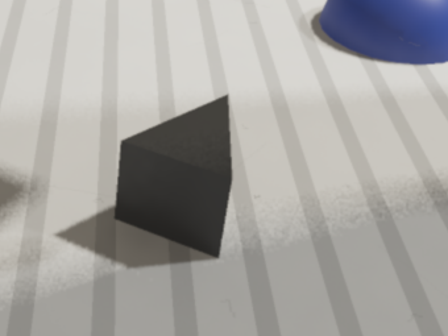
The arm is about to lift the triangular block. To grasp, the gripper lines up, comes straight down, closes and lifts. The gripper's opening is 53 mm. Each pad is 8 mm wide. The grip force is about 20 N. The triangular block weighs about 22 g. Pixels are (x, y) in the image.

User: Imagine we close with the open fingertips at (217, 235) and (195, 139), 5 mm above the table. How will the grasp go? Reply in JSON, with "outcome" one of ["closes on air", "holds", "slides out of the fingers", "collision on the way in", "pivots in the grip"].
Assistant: {"outcome": "collision on the way in"}
